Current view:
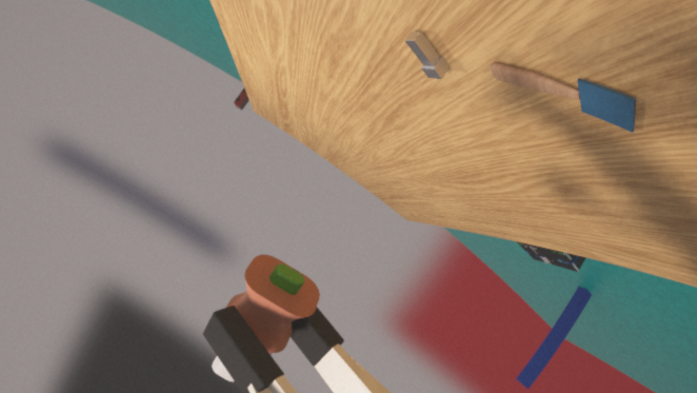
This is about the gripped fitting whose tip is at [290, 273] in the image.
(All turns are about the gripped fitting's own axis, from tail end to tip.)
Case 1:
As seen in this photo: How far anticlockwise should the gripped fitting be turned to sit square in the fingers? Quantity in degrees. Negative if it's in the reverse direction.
-31

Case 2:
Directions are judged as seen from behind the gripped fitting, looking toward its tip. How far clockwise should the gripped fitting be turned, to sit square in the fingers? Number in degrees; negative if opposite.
-31

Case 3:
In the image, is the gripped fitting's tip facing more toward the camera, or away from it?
Toward

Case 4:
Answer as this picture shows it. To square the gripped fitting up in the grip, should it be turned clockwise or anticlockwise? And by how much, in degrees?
31 deg clockwise

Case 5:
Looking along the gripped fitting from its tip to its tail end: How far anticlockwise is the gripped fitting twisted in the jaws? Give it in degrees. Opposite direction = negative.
31
